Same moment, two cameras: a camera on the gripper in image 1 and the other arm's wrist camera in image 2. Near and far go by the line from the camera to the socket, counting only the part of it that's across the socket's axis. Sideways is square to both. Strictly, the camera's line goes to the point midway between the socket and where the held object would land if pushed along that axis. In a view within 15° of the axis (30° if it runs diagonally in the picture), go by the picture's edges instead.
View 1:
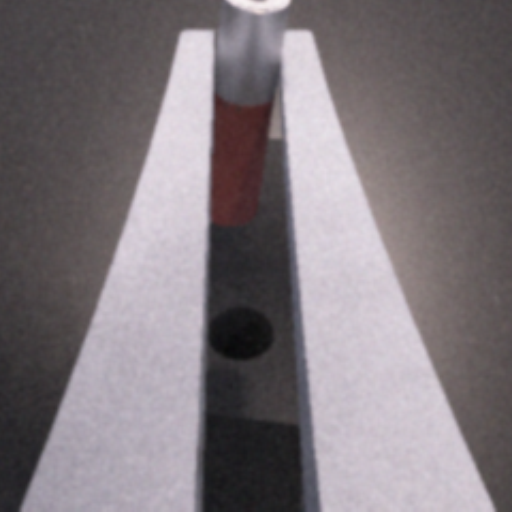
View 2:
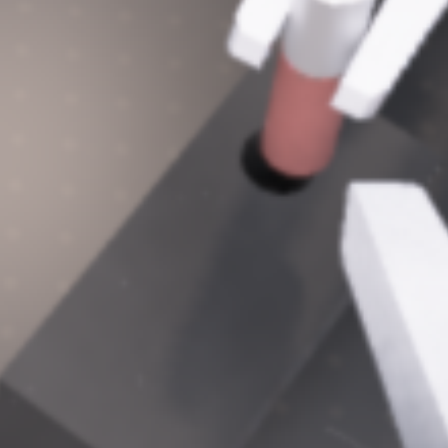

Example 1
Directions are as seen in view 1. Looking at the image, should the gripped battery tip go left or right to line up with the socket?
Right

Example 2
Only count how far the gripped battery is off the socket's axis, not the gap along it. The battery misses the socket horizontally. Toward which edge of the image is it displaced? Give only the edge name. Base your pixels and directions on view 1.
left

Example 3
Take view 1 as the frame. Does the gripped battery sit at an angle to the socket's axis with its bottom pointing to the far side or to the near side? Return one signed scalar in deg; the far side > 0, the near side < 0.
0

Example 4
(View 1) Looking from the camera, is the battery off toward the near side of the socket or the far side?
Far side

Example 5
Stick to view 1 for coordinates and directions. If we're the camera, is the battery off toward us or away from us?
away from us

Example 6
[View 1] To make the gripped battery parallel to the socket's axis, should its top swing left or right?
Left

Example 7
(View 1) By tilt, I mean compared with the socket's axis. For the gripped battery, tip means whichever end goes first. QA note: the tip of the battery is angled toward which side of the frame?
Left
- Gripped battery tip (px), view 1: (227, 207)
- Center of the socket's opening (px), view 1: (240, 333)
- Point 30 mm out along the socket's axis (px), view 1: (241, 206)
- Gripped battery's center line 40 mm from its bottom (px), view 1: (254, 14)
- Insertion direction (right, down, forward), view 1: [0.00, 0.87, 0.49]
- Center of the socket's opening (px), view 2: (278, 160)
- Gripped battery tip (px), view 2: (297, 145)
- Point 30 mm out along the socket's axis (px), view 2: (321, 65)
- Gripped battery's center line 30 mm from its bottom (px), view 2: (324, 29)
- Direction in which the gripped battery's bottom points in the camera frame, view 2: [0.04, 0.53, 0.85]
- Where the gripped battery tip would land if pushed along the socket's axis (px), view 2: (267, 210)
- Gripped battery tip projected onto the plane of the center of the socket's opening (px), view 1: (228, 295)

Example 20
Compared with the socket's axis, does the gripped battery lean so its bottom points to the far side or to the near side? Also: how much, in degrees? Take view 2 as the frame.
Near side, 1°
